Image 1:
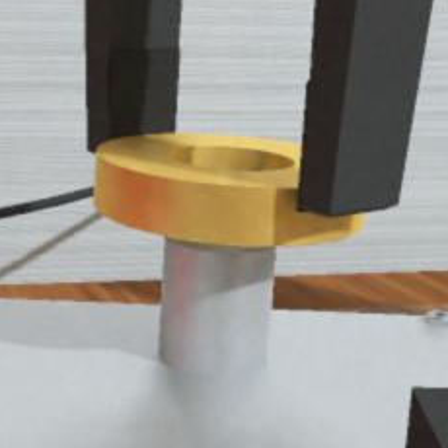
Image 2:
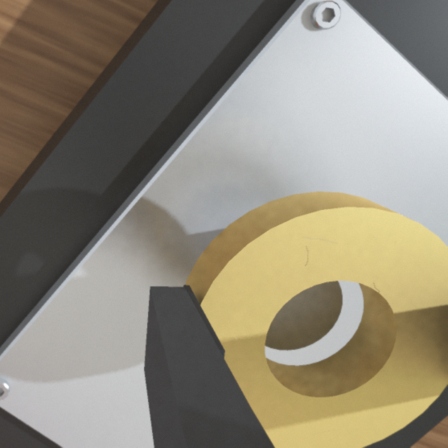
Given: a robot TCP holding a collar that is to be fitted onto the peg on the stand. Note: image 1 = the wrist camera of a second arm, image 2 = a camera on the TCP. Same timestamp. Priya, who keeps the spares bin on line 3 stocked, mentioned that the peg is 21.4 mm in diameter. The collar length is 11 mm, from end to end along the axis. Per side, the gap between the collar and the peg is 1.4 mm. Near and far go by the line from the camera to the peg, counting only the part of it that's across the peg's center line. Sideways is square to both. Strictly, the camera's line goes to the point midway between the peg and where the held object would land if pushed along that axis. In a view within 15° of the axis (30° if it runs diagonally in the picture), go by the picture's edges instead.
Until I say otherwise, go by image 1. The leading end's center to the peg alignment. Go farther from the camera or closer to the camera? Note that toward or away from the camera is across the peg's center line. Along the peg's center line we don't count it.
Closer
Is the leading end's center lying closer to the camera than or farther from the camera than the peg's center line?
Farther
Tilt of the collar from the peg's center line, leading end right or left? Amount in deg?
Left, 1°
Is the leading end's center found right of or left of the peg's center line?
Right
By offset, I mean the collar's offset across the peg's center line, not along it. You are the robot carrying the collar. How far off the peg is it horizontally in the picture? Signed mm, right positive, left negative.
+1 mm
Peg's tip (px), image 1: (220, 239)
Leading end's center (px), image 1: (226, 211)
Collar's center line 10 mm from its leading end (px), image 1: (230, 160)
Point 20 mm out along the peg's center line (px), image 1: (227, 136)
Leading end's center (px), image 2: (303, 313)
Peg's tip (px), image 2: (292, 306)
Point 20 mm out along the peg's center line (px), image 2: (339, 359)
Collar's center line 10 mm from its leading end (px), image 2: (329, 339)
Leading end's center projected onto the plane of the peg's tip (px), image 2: (292, 301)
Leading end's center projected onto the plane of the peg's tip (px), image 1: (224, 238)
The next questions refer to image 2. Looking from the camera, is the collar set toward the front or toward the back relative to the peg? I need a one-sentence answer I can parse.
It is set toward the front.
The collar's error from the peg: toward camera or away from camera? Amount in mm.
Toward camera, 1 mm.
